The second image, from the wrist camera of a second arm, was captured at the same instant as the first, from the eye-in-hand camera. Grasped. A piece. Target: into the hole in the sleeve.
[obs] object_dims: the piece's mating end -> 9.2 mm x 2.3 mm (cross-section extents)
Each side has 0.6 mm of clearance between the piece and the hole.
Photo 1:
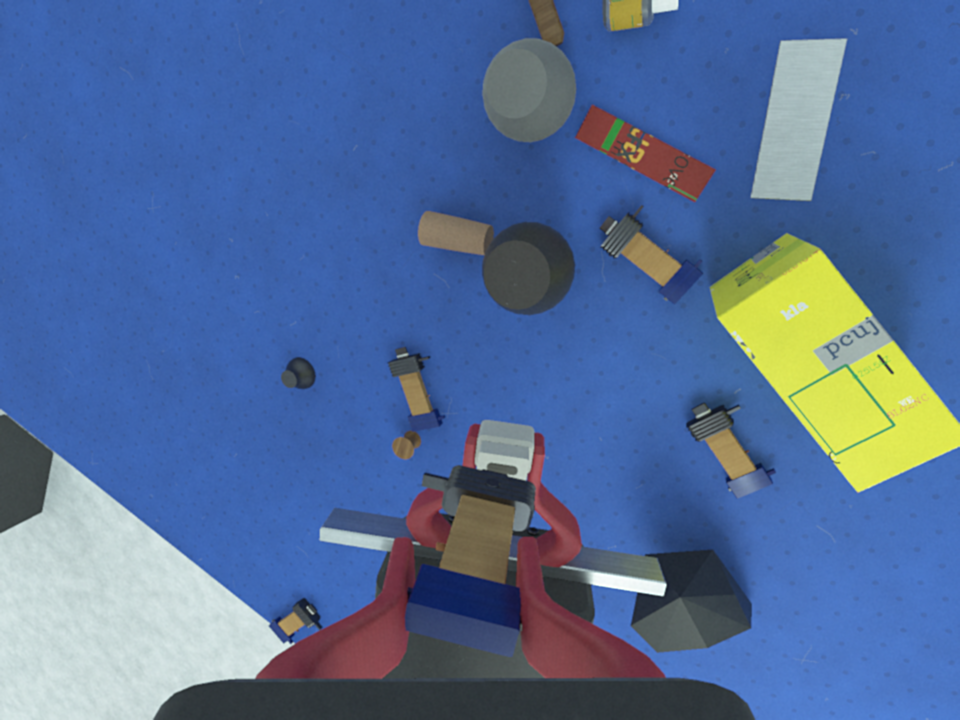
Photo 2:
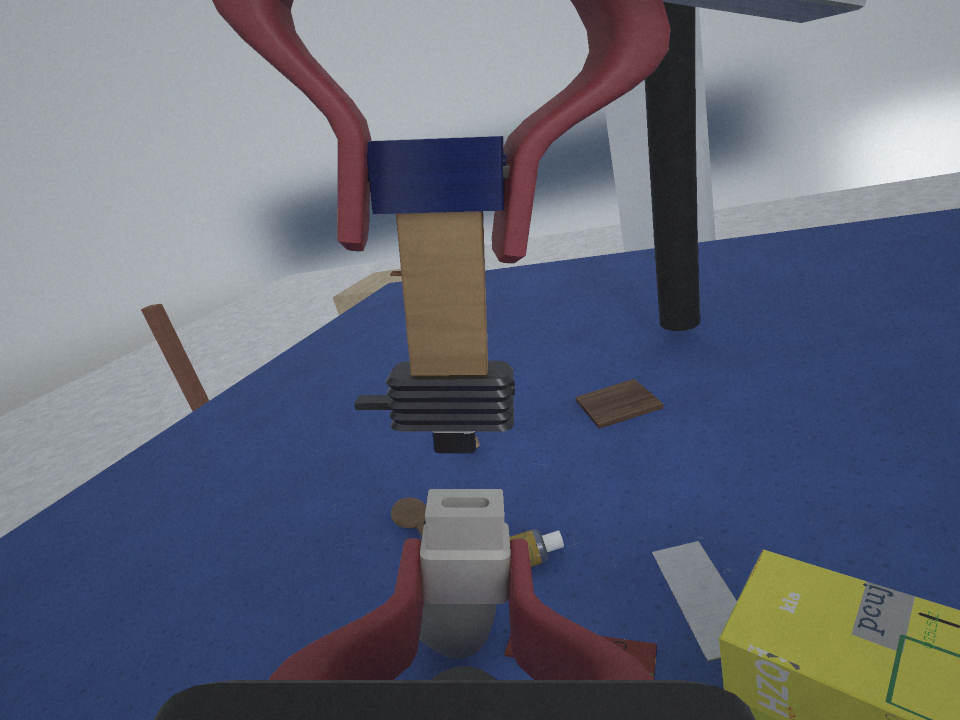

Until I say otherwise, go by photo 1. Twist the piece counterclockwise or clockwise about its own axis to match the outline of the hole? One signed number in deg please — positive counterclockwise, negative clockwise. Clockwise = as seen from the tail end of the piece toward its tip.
+4
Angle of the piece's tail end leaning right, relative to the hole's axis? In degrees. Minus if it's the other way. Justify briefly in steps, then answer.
Tip at (494, 474)
50 mm back along its center line: (469, 585)
If it were straight, that would be at (477, 587)
The difference has a component of 8.0 px left
At about 4.42 px/mm, that's 8.0 / 4.42 = 1.8 mm
Its tail end leans asin(1.8 / 50) = 2° that way, so its tip points right
So: -2
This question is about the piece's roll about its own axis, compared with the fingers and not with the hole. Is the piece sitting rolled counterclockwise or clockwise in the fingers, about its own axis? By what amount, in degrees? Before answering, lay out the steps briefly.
Across its tip, its midline runs from (480, 471) to (508, 477)
Square in the fingers, that would run from (480, 473) to (508, 475)
So it's rolled about 10° clockwise
So: clockwise, 10°
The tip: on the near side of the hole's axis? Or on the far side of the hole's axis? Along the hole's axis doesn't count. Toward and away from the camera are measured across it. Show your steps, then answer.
Photo 1: tip at (494, 474), hole at (502, 468)
Photo 2: tip at (455, 450), hole at (465, 502)
Let g be the gap along the axis, d the offset away from photo 1's camera, and s the offset to the right in photo 1
s ≈ -2.2 mm
In photo 1 it looks 2.0 mm out along the axis: 0.5 g + 0.87 d + 0.01 s = 2.0
In photo 2 it looks 11.0 mm out along the axis: 0.8 g - 0.6 d - 0.02 s = 11.0
Solving: g = 10.8 mm, d = -3.9 mm
So: near side
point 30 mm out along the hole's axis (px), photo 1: (495, 522)
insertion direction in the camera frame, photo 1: [0.10, -0.31, 0.94]
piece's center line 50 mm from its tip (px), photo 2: (440, 215)
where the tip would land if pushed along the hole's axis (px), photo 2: (455, 492)
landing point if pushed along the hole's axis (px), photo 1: (497, 457)
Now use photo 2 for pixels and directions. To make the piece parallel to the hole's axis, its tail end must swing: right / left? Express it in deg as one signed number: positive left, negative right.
-2
